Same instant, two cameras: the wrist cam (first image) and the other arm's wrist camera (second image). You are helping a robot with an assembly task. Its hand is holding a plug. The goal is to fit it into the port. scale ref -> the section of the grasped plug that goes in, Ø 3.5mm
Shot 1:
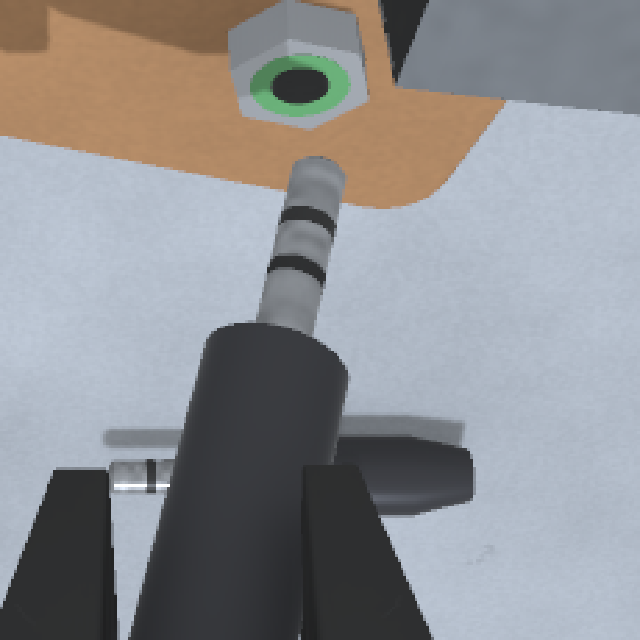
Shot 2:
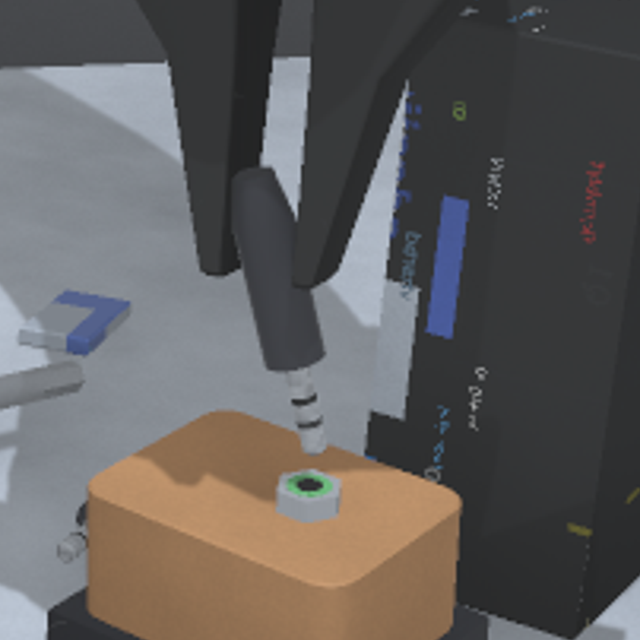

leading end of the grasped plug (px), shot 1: (320, 167)
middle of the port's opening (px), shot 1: (300, 85)
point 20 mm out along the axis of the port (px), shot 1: (321, 366)
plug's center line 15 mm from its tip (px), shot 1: (272, 379)
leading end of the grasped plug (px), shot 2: (316, 451)
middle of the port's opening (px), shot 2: (309, 485)
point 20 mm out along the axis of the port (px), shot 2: (314, 355)
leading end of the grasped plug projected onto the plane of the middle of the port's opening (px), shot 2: (314, 489)
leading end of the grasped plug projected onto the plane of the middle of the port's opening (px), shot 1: (314, 92)

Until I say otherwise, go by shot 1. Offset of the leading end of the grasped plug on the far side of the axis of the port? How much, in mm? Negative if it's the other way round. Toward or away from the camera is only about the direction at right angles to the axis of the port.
0.9

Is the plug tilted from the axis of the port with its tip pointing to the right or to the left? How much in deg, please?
right, 15 degrees

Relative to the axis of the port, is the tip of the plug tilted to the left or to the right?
right

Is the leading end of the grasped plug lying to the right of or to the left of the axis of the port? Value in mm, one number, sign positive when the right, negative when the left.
0.9

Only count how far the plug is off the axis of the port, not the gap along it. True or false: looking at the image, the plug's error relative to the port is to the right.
True

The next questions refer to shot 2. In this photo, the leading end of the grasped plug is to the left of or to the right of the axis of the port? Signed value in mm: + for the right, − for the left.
0.7

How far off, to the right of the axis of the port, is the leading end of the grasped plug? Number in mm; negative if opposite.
0.7

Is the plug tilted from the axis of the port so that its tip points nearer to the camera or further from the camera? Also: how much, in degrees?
nearer, 4 degrees

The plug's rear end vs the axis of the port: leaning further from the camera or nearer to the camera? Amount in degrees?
further, 4 degrees
